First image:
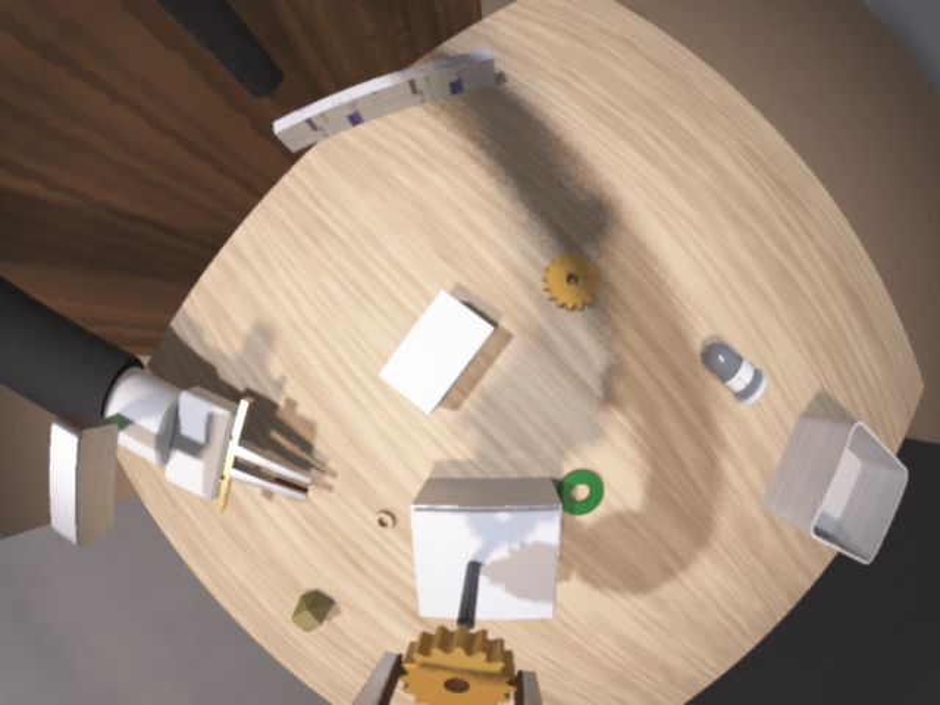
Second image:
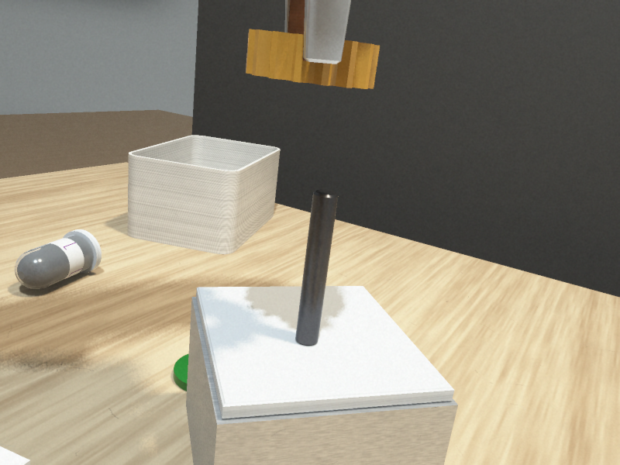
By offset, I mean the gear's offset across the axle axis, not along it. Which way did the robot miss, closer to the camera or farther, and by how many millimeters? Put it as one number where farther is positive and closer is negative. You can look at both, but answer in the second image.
-2 mm
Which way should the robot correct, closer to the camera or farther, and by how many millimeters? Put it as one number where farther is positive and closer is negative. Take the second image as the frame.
+2 mm
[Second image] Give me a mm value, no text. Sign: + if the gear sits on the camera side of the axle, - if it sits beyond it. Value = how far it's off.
2
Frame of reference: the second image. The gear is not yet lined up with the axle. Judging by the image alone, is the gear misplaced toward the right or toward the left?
Toward the left
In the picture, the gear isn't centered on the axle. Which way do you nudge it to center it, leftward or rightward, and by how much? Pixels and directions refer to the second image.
Rightward, 10 mm
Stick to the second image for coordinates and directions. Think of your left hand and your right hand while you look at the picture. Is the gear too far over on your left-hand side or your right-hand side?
It's too far over on the left-hand side.
